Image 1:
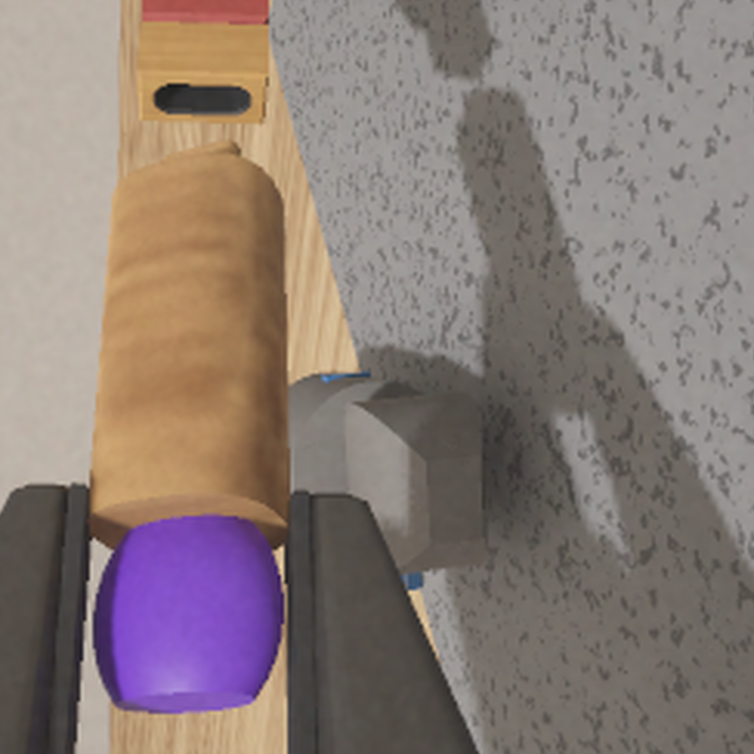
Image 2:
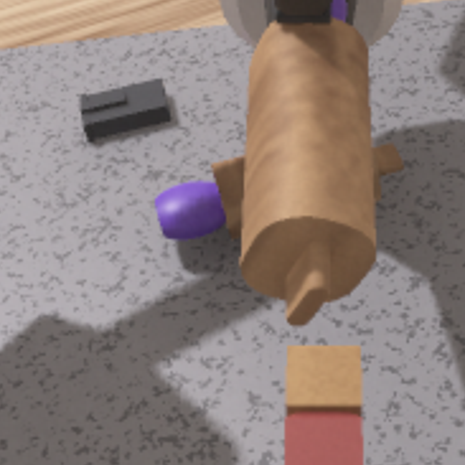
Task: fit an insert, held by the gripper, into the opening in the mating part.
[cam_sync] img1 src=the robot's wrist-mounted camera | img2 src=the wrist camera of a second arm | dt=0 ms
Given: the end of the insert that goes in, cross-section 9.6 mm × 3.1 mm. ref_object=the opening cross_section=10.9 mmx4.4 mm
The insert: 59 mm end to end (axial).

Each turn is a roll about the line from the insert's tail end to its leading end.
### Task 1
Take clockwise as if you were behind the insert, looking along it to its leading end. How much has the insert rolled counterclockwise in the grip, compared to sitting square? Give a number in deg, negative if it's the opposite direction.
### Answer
25
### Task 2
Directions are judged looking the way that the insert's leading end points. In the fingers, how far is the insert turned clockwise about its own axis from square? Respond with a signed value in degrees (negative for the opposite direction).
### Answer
-25
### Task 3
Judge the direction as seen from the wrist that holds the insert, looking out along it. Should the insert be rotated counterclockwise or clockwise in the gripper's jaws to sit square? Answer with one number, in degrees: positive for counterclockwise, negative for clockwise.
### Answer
-25
